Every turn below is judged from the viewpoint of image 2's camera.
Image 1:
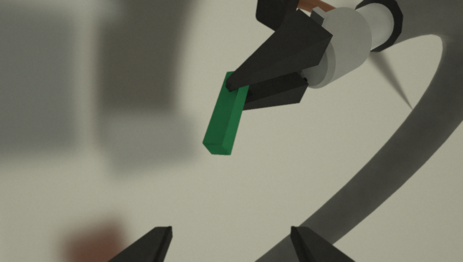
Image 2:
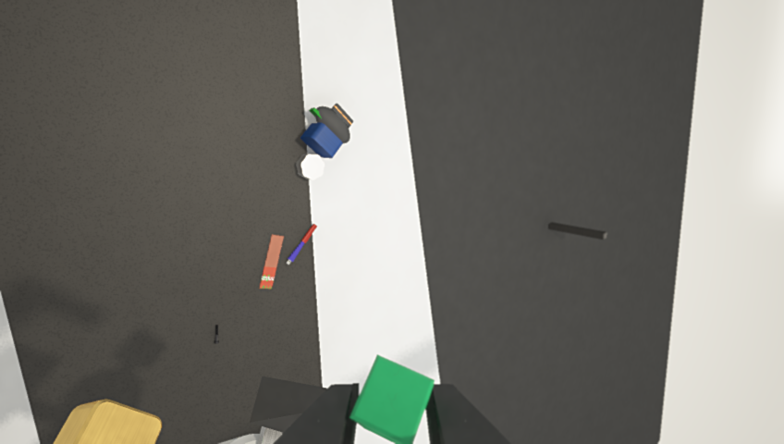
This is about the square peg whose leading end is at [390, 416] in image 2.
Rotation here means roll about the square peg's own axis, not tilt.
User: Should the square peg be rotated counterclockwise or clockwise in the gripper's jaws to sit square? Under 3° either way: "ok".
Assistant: Counterclockwise

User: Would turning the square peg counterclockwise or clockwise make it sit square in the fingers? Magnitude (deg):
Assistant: 23° counterclockwise

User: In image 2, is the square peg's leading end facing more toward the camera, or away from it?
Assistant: Away
